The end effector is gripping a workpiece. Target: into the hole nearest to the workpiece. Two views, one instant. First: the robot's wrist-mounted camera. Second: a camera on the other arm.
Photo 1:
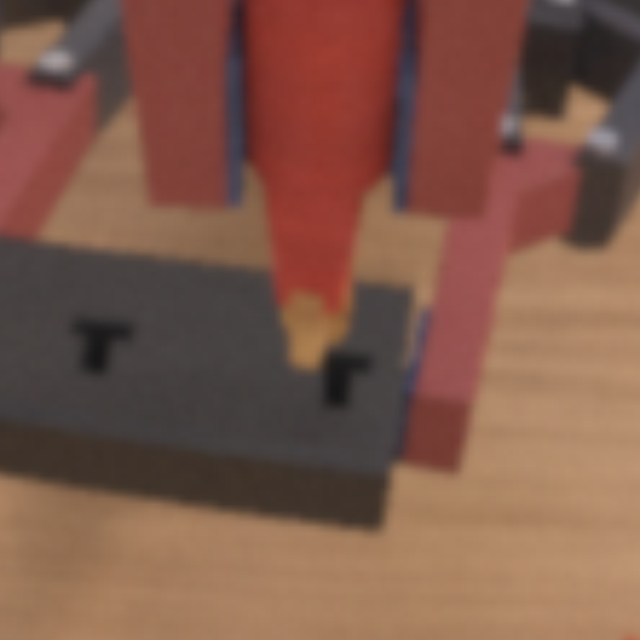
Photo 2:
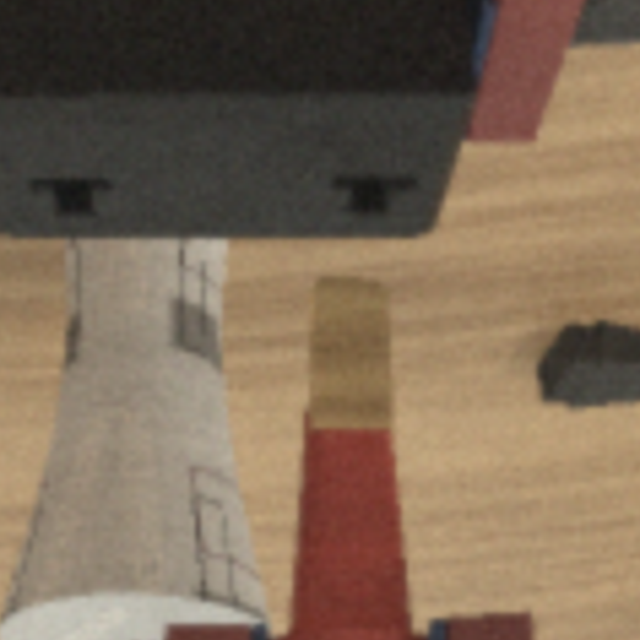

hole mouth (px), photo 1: (336, 378)
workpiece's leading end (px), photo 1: (311, 347)
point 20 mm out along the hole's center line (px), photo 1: (343, 270)
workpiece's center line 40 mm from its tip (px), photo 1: (321, 81)
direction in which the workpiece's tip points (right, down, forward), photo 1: [0.05, 0.69, 0.73]
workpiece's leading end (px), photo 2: (342, 288)
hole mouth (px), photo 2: (370, 197)
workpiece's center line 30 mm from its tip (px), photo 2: (348, 625)
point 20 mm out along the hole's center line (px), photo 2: (380, 408)
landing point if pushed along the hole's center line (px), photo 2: (339, 206)
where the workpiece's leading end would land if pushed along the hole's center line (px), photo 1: (309, 388)
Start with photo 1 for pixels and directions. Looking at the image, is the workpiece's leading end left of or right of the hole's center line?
left
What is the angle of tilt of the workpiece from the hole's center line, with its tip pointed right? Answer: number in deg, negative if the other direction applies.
0
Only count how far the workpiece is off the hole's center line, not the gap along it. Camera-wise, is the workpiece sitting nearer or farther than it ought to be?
nearer
